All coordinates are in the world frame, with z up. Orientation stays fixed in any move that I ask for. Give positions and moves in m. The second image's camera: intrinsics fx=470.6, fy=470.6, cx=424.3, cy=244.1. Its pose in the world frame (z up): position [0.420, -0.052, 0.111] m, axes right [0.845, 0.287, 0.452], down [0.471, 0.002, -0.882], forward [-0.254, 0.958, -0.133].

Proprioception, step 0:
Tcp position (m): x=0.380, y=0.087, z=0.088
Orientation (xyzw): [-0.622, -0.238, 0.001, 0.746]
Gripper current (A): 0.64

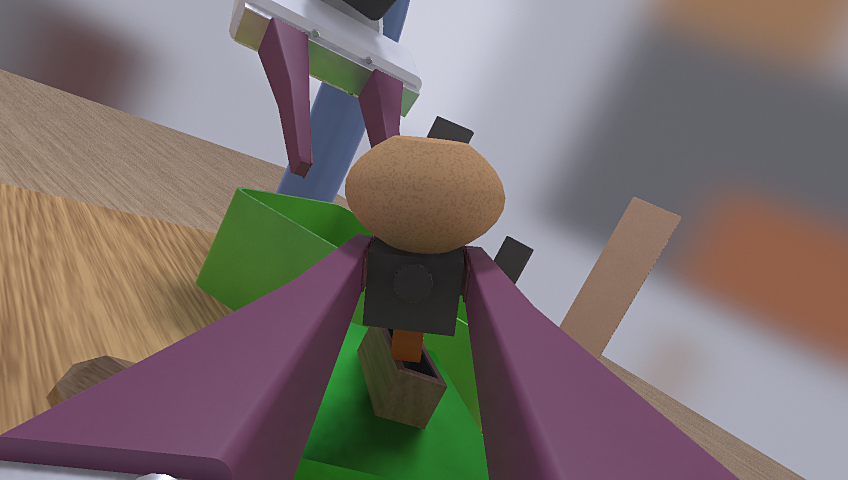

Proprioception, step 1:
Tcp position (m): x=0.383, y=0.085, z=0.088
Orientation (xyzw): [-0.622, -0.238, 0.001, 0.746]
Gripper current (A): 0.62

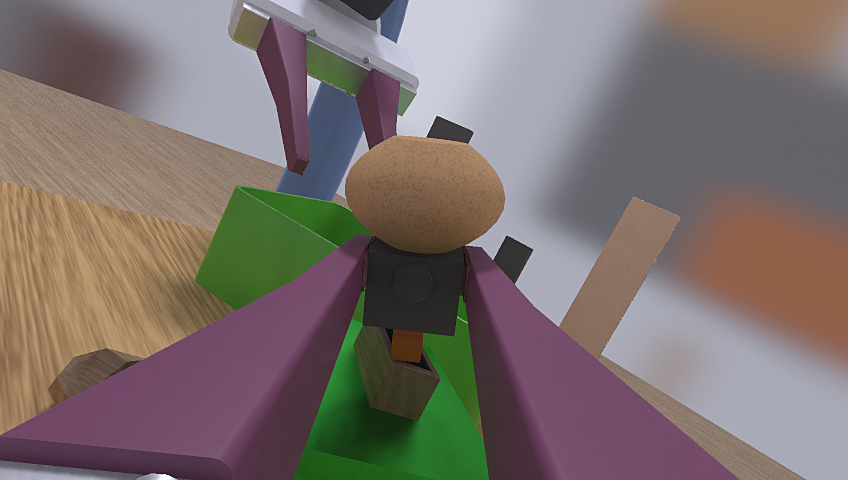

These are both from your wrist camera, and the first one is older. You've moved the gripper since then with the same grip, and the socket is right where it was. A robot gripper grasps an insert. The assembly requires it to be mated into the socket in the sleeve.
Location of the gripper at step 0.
x=0.380, y=0.087, z=0.088
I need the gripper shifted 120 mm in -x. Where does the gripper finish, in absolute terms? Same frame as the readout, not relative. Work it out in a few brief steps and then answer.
Now at x=0.383, y=0.085, z=0.088
Move by x=-0.120, y=0.000, z=0.000
x: 0.383 - 0.120 = 0.263
y: 0.085 + 0.000 = 0.085
z: 0.088 + 0.000 = 0.088
Final answer: x=0.263, y=0.085, z=0.088
